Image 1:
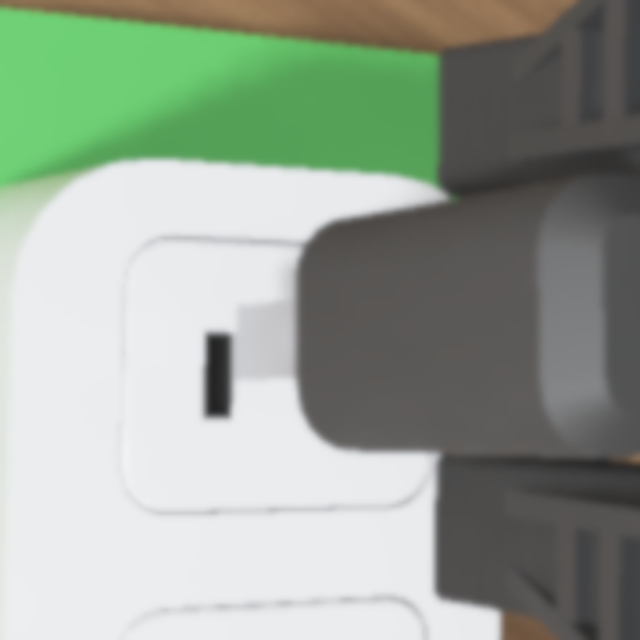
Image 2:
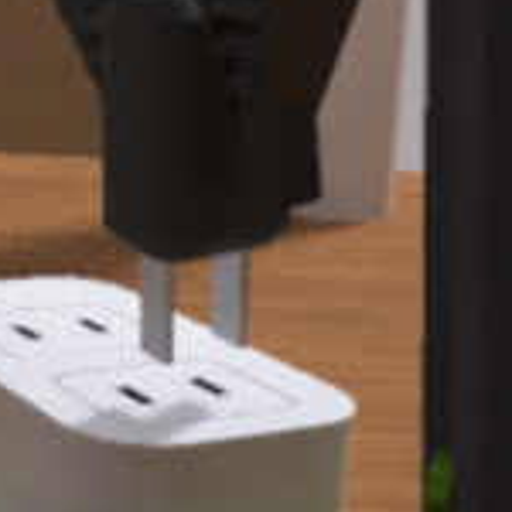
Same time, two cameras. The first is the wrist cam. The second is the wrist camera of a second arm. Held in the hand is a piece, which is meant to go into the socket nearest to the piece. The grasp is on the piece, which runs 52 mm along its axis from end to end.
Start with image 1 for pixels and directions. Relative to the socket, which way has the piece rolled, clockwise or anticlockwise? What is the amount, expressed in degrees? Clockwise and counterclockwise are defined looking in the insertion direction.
anticlockwise, 1°
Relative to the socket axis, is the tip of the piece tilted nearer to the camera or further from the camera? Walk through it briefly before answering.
Tip at [308, 343]
30 mm back along its center line: [512, 329]
If it were straight, that would be at [478, 347]
The difference has a component of 33.8 px further from the camera
At about 11.91 px/mm, that's 33.8 / 11.91 = 2.8 mm
Its back end leans asin(2.8 / 30) = 5° that way, so its tip points nearer to the camera
So: nearer
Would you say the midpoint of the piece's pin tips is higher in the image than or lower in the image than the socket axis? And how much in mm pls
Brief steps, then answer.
Tip at [308, 343], socket at [285, 376]
Gap along the axis ≈ 7.0 mm
Pushed straight in, it lands at [276, 342]
Its miss has a component of 33.1 px toward the top of the picture
Scale that way ≈ 11.25 px/mm
Offset = 33.1 / 11.25 = 2.9 mm
So: higher, 2.9 mm
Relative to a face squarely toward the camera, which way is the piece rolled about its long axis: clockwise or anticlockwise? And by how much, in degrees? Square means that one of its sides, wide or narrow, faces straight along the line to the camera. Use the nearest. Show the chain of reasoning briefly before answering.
Across its tip, its midline runs from [308, 306] to [308, 380]
Square to the camera, that would run from [305, 306] to [310, 380]
So it's rolled about 4° clockwise
So: clockwise, 4°
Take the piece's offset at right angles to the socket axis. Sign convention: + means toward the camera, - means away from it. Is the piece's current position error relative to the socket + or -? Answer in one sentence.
The error is +.
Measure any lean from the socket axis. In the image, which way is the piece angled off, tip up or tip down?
Tip down
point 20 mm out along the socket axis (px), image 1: [386, 382]
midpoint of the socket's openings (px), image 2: [172, 390]
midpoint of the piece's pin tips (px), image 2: [193, 350]
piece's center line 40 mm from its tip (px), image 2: [199, 76]
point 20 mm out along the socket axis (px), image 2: [182, 257]
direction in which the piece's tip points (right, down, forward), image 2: [0.03, 0.96, 0.26]
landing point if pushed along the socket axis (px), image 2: [189, 396]
